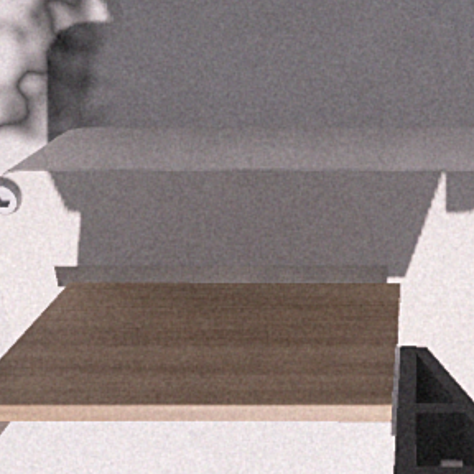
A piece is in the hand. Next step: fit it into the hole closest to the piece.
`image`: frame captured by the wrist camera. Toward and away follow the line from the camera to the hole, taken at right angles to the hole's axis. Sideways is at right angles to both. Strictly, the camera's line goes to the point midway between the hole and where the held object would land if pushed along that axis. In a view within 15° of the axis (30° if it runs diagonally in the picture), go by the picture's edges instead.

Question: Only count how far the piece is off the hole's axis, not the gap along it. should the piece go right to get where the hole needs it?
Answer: no
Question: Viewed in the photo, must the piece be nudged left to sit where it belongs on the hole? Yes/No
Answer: Yes
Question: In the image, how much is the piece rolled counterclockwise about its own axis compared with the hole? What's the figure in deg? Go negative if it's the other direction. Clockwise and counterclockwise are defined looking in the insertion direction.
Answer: 0
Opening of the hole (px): [221, 276]
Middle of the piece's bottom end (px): [235, 289]
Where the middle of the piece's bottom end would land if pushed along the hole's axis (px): [239, 282]
